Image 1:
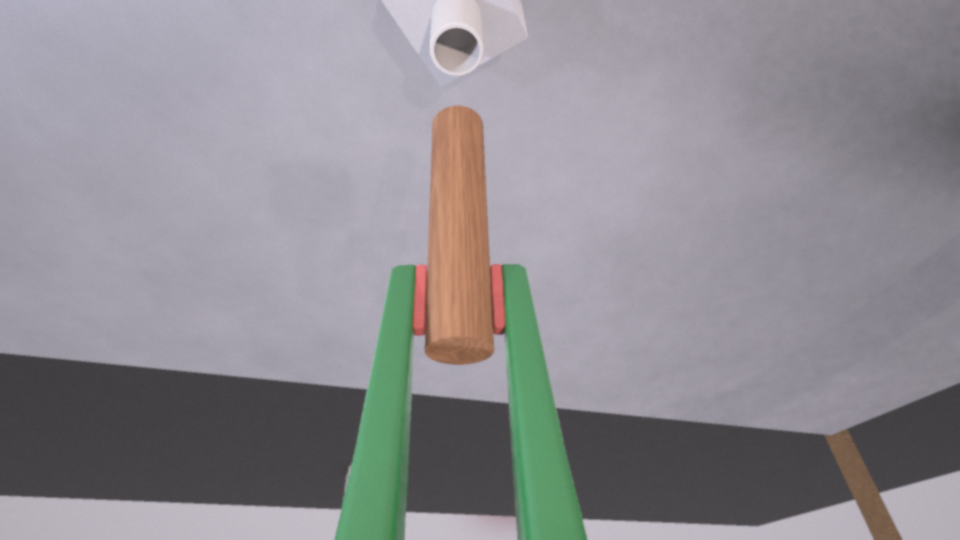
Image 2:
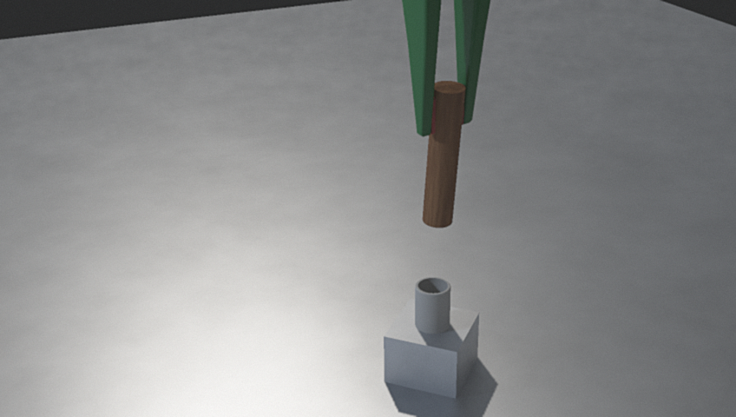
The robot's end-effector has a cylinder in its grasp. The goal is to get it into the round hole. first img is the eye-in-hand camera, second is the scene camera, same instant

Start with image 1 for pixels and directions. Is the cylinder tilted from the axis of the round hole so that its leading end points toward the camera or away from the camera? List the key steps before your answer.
If it were straight, the cylinder would be seen about 35° from end-on
It's seen about 40° from end-on
Its back end leans 40 - 35 = 5° away from the camera, so its leading end points toward the camera
=> toward
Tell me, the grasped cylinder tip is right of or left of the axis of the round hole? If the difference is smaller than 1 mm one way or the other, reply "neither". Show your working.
Leading end at [457, 126], round hole at [456, 51]
Gap along the axis ≈ 38.1 mm
Pushed straight in, it lands at [457, 58]
Its miss has a component of 0.2 px right
Scale that way ≈ 2.99 px/mm
Offset = 0.2 / 2.99 = 0.1 mm
=> neither
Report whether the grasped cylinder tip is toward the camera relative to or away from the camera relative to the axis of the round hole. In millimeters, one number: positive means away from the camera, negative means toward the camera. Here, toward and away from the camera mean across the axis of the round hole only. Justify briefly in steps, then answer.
Image 1: leading end at [457, 126], round hole at [456, 51]
Image 2: leading end at [437, 220], round hole at [432, 285]
Let g be the gap along the axis, d the offset away from image 1's camera, and s the offset to the right in image 1
s ≈ 0.1 mm
In image 1 it looks 19.7 mm out along the axis: 0.46 g + 0.89 d = 19.7
In image 2 it looks 31.7 mm out along the axis: 0.86 g - 0.39 d + 0.33 s = 31.7
Solving: g = 38.0 mm, d = 2.5 mm
=> 2.5
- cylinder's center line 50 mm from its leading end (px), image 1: [458, 272]
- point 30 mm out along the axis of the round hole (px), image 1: [457, 102]
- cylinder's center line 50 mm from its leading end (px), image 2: [445, 127]
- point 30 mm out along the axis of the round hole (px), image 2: [433, 232]
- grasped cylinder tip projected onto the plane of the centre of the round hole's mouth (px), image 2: [436, 287]
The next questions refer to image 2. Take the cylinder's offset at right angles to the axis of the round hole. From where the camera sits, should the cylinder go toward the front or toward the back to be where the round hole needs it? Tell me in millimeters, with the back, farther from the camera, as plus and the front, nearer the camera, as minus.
+2.0 mm
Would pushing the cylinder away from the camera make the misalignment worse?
No
